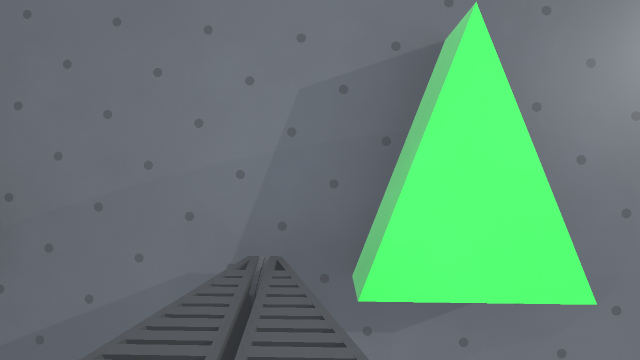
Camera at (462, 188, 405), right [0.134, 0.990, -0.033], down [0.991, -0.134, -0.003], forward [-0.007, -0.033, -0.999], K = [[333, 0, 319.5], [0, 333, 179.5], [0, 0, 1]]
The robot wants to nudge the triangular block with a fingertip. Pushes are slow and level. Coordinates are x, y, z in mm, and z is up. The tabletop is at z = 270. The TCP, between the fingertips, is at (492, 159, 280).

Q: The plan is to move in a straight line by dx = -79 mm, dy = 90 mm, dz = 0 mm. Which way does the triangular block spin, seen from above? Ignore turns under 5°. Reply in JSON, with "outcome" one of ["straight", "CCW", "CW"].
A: {"outcome": "CW"}
